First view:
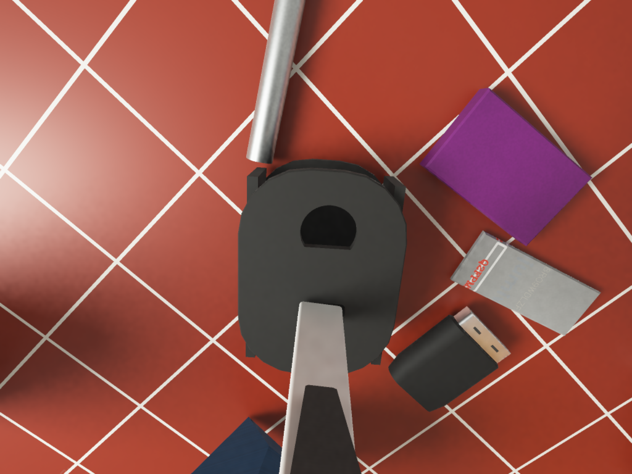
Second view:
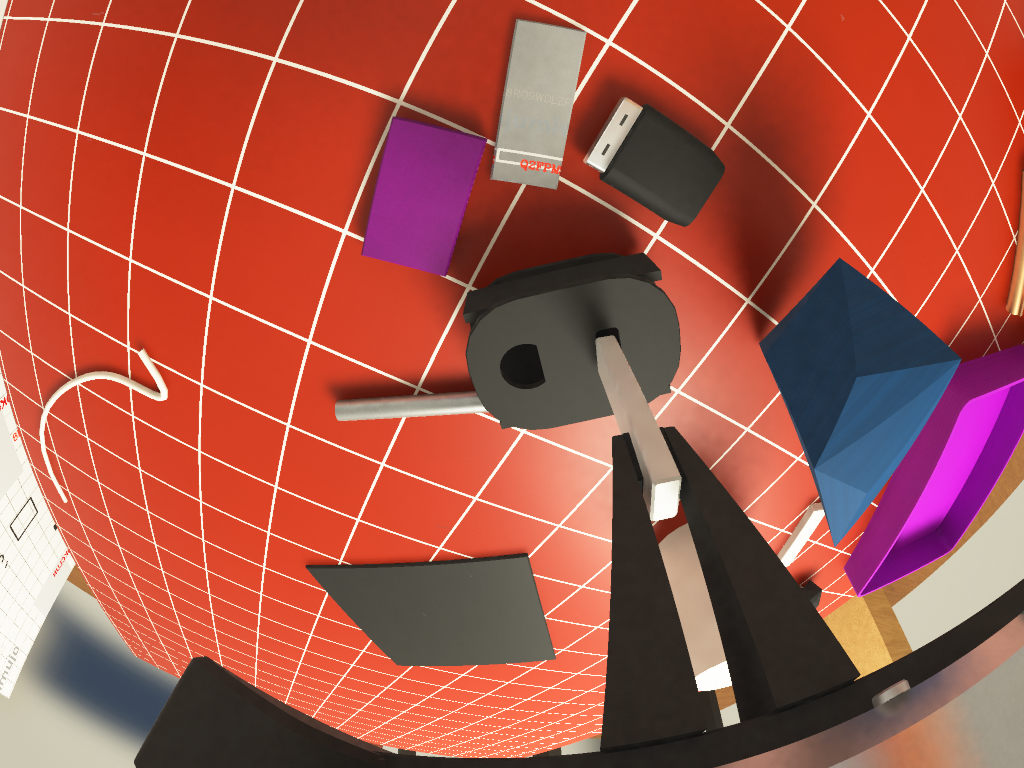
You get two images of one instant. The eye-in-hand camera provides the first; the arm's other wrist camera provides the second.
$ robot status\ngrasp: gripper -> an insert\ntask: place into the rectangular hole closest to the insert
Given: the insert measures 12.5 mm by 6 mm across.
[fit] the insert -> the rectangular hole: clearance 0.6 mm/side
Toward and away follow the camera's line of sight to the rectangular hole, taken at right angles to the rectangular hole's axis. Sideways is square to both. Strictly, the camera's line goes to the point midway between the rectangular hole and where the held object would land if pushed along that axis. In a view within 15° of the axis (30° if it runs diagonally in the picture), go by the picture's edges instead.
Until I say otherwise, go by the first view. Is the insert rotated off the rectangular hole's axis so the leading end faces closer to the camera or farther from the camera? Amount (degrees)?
Closer, 1 degree
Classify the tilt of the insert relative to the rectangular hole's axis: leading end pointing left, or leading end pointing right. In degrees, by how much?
Right, 1 degree
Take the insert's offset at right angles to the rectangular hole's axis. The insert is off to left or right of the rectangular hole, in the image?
Left
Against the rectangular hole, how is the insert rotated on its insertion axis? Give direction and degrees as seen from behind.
Clockwise 4°
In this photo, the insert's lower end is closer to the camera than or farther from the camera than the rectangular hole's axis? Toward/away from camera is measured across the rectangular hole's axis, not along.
Closer
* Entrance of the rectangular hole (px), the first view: (322, 313)
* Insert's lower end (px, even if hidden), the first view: (319, 311)
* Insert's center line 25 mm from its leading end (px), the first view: (319, 368)
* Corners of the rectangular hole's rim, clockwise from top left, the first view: (300, 301), (345, 304), (343, 325), (298, 322)
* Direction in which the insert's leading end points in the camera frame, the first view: [0.02, -0.34, 0.94]
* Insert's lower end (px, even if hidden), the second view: (606, 354)
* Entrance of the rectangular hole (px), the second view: (609, 348)
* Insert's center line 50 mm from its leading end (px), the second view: (655, 474)
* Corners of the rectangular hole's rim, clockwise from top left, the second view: (594, 331), (618, 326), (623, 365), (601, 370)
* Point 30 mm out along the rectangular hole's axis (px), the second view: (633, 408)
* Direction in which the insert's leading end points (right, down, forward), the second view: [-0.04, -0.56, 0.83]
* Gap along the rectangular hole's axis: 0.0012 m
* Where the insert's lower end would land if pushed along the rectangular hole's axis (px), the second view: (605, 352)
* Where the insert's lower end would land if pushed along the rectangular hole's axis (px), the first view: (319, 309)
